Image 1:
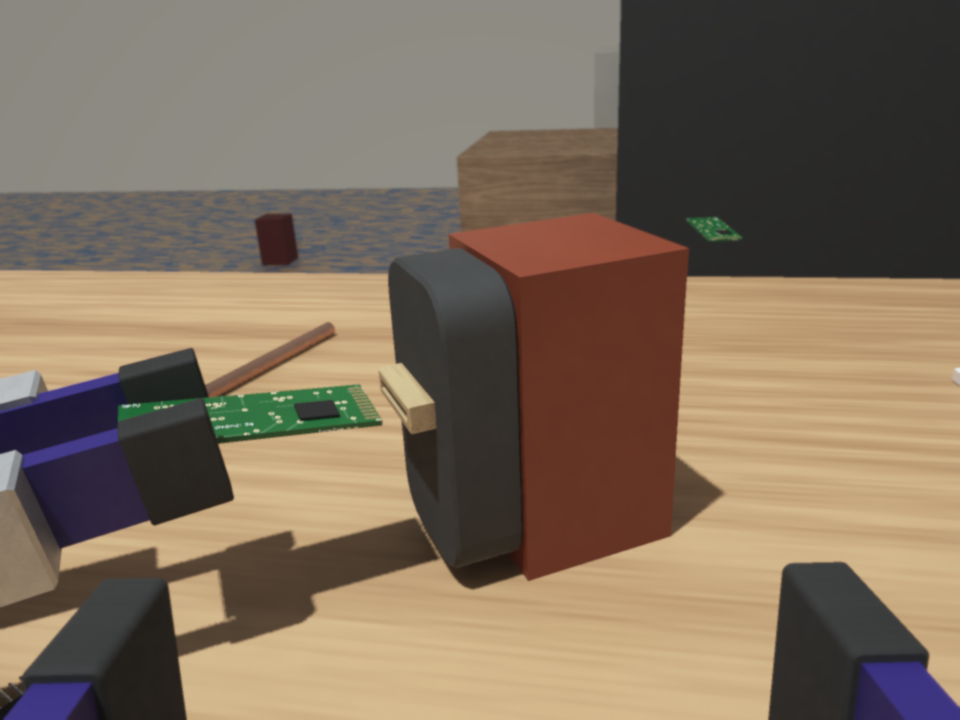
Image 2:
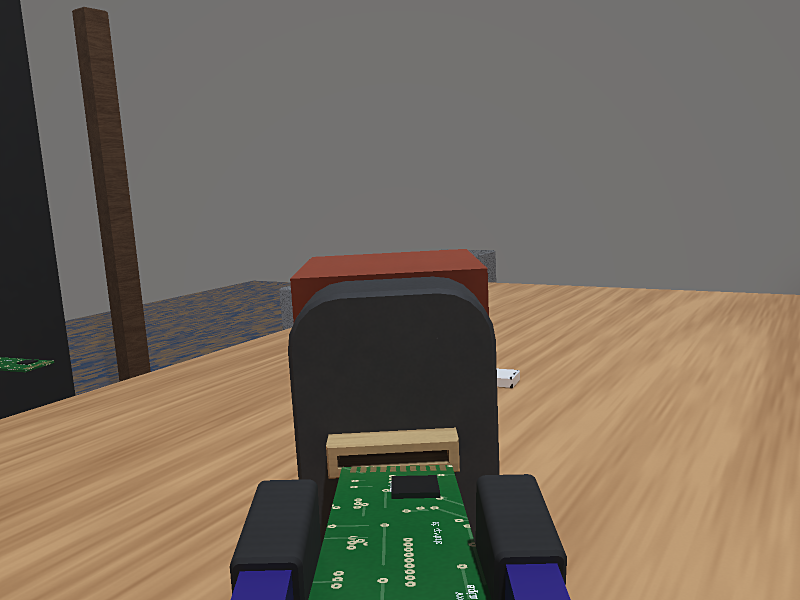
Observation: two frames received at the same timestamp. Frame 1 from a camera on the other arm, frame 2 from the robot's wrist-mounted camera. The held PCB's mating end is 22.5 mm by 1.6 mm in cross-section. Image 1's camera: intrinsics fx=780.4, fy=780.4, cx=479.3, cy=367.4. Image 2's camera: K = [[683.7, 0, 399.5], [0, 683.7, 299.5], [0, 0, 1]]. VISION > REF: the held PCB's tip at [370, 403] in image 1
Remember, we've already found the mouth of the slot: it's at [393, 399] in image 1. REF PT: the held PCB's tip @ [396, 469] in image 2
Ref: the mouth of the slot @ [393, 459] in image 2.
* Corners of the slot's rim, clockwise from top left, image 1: [380, 377], [406, 412], [407, 423], [381, 387]
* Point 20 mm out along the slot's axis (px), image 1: [319, 415]
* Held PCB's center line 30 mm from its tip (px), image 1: [253, 415]
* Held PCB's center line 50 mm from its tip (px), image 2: [399, 583]
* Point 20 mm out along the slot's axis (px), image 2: [393, 503]
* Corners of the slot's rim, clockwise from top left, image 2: [336, 455], [448, 449], [449, 463], [337, 469]
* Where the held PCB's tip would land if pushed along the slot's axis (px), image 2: [396, 457]
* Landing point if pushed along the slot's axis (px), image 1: [394, 398]
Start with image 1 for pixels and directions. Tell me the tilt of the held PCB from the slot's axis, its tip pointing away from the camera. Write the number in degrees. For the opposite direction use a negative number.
3
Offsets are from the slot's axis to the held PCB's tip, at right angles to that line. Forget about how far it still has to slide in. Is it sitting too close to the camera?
Yes
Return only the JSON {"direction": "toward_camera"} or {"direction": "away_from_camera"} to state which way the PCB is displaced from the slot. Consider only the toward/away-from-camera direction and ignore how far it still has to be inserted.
{"direction": "toward_camera"}
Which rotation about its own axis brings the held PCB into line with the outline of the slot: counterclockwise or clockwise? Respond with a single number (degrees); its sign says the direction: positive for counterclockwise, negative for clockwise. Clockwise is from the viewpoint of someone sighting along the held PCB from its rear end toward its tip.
2
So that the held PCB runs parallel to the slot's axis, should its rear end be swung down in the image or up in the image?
Down
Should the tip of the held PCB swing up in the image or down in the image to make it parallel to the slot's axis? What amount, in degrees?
Up, 6°
